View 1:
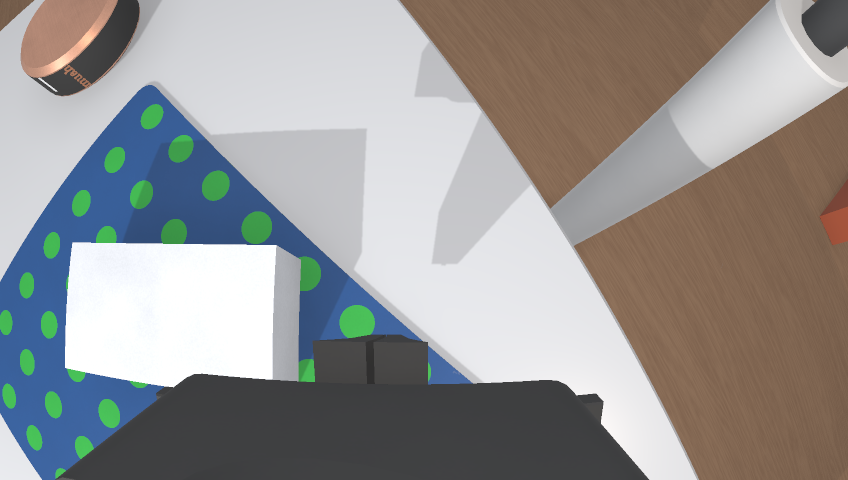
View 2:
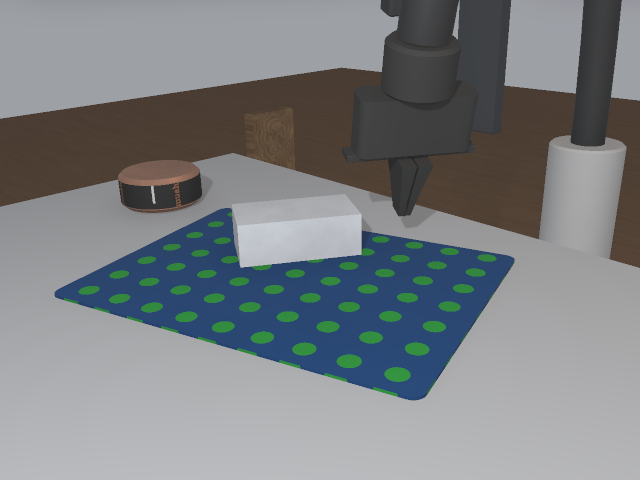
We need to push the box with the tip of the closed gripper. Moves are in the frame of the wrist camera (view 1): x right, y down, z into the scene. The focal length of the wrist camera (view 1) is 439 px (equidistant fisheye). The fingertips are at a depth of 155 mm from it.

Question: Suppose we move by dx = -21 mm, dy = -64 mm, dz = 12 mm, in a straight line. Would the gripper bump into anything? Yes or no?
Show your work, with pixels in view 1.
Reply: Path of the gripper's tip: (386, 355) to (333, 181)
Height above the table: 29 mm to 29 mm
Nothing is in the way.
Answer: No

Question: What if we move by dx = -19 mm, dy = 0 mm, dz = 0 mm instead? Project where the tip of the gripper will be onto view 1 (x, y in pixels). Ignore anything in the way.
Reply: (335, 354)

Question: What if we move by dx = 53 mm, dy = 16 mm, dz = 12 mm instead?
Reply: (523, 384)
